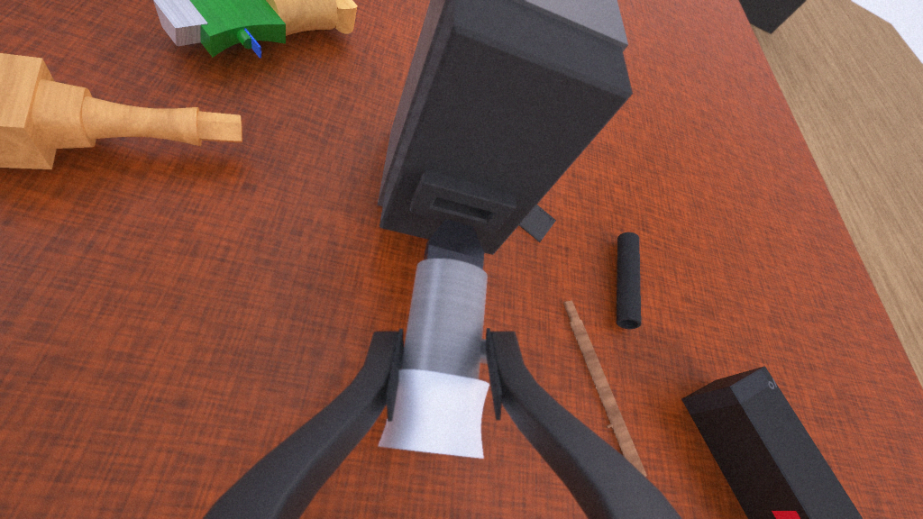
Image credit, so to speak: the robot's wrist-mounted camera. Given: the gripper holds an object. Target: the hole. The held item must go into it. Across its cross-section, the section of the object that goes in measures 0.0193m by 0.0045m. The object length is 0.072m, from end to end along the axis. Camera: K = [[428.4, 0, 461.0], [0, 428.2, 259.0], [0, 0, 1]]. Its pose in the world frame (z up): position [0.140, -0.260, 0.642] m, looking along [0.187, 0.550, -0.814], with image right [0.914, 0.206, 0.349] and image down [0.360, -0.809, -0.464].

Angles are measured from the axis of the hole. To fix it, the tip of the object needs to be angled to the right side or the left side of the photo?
It needs to be angled to the left side.

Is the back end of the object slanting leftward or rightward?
It slants leftward.

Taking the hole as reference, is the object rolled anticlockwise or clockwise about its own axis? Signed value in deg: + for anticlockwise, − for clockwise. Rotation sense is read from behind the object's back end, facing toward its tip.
-2

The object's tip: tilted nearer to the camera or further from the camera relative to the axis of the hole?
Nearer

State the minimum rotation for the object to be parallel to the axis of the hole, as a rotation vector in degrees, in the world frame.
[-7, -1, 1]

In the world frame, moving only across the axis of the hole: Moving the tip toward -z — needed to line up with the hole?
No

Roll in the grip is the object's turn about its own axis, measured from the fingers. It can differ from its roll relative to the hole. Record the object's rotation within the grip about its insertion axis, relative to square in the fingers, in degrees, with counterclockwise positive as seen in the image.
-20°

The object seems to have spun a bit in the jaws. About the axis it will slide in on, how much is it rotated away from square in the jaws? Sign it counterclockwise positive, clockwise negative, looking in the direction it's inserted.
-20°

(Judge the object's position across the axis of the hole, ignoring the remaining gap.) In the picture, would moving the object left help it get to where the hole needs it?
No

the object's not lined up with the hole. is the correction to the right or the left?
to the right

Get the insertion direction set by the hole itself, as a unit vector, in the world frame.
[-0.17, 0.99, 0.00]

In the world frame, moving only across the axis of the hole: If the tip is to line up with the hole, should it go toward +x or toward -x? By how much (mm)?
-x, 0.5 mm

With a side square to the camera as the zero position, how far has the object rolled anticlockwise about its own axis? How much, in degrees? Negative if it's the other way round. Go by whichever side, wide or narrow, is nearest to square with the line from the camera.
-18

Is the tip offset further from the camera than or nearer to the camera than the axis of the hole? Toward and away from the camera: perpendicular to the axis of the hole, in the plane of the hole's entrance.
Further

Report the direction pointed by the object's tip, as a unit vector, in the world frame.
[-0.15, 0.98, 0.12]

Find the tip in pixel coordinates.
(458, 224)

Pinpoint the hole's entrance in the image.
(462, 210)

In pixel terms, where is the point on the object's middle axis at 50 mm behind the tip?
(440, 371)

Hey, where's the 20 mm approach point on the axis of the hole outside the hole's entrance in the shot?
(459, 261)

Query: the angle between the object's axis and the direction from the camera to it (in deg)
61°

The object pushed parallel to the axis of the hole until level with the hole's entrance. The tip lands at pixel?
(458, 218)

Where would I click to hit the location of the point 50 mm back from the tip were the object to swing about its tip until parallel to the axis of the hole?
(449, 367)
